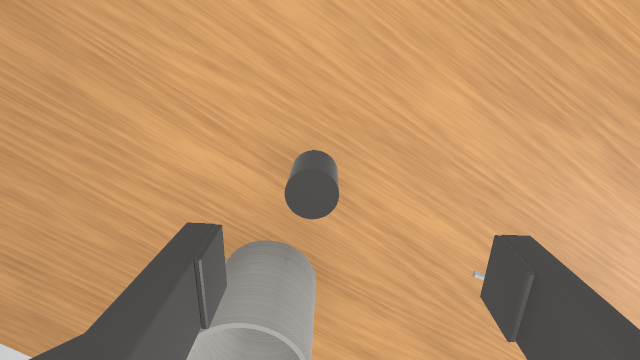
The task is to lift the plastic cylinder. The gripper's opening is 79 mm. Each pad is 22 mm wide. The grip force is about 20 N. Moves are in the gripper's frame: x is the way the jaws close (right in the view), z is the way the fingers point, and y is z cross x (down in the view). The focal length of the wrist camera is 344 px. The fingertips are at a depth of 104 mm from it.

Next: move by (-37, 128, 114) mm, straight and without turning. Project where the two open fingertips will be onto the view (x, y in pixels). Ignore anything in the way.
(230, 315) and (336, 319)

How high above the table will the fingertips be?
48 mm

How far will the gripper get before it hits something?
About 112 mm
